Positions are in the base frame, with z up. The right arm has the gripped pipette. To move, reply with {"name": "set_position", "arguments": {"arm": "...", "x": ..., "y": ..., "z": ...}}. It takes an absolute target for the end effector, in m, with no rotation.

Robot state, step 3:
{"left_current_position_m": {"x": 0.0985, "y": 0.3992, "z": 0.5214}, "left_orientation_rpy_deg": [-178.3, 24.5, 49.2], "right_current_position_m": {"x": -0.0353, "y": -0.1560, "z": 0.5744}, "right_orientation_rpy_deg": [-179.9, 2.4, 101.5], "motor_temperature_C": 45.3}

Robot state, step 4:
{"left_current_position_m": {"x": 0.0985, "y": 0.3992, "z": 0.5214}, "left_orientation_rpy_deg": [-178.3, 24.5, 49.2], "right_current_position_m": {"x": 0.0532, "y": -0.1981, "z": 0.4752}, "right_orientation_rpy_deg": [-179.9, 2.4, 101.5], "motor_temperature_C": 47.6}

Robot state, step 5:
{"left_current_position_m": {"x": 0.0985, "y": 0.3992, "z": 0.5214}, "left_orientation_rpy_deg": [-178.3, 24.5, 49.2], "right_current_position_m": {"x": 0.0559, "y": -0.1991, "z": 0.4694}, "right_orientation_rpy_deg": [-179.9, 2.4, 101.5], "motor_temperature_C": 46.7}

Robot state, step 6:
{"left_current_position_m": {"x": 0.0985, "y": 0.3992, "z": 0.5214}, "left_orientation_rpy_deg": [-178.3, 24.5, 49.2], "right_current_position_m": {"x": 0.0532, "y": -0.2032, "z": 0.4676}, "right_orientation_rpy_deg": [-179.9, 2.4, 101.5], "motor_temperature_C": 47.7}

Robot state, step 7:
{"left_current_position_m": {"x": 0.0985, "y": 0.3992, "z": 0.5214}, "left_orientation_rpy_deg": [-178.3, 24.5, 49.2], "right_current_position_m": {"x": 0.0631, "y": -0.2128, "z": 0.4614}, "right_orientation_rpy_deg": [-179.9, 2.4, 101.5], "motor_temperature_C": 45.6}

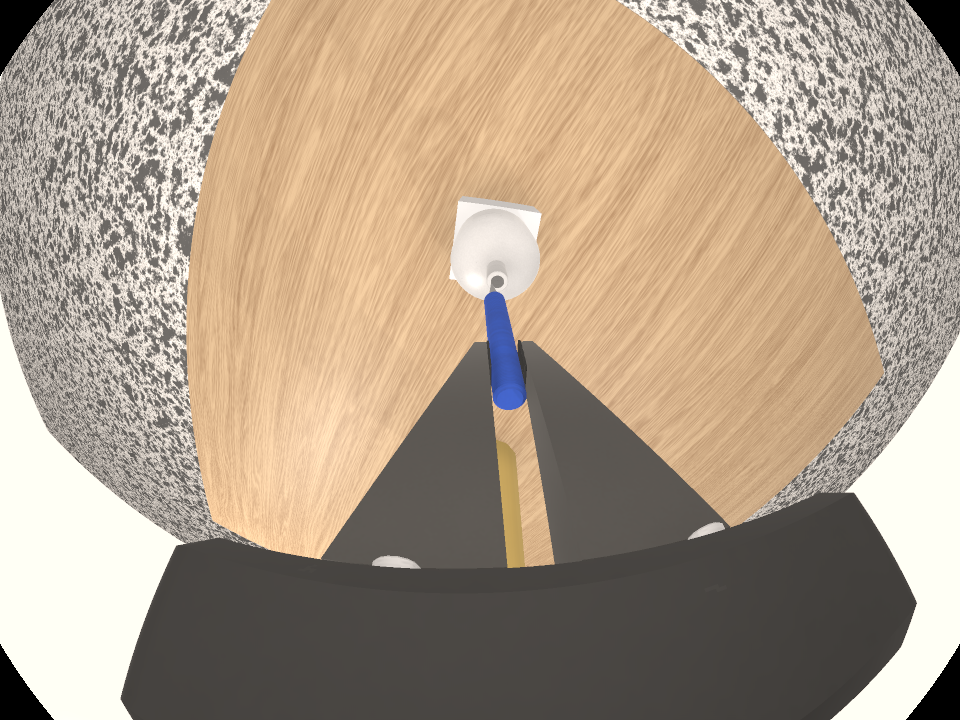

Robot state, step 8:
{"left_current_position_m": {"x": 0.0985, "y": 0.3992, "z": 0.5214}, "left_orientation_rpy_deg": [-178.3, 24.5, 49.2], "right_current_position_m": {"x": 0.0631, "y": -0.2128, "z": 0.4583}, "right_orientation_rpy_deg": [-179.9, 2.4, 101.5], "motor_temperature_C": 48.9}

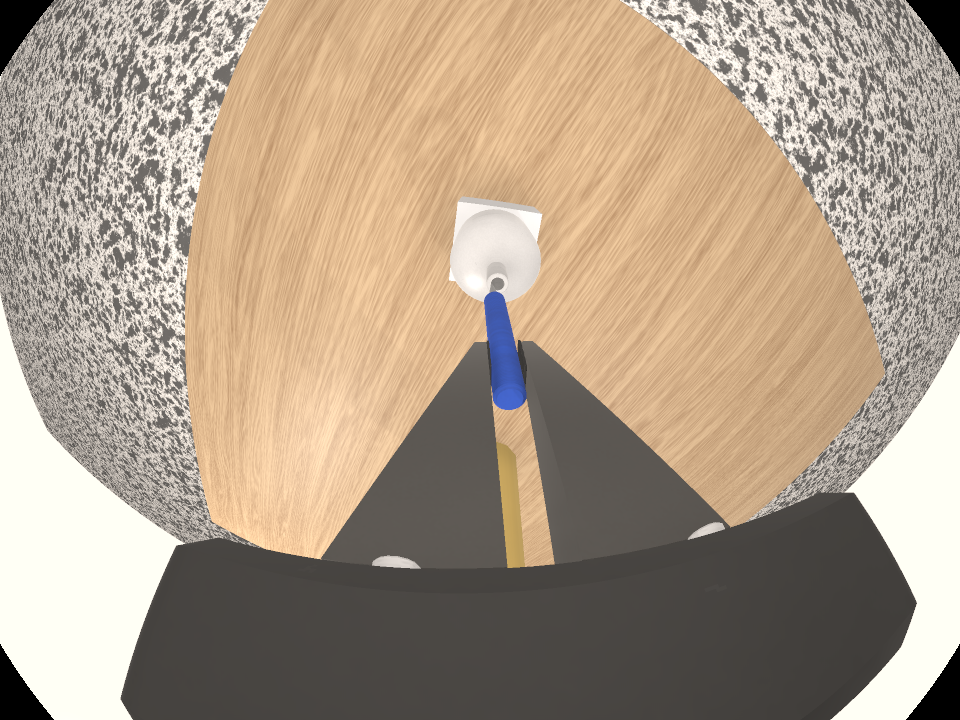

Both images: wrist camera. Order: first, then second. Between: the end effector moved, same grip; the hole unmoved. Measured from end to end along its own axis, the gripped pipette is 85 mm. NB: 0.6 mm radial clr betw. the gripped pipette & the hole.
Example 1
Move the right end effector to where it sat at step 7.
{"name": "set_position", "arguments": {"arm": "right", "x": 0.0631, "y": -0.2128, "z": 0.4614}}
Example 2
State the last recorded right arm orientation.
[-179.9, 2.4, 101.5]
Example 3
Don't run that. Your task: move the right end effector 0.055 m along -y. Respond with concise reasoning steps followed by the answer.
Now at {"x": 0.0631, "y": -0.2128, "z": 0.4583}
Move by {"x": 0.0000, "y": -0.0550, "z": 0.0000}
x: 0.0631 + 0.0000 = 0.0631
y: -0.2128 - 0.0550 = -0.2678
z: 0.4583 + 0.0000 = 0.4583
Answer: {"name": "set_position", "arguments": {"arm": "right", "x": 0.0631, "y": -0.2678, "z": 0.4583}}
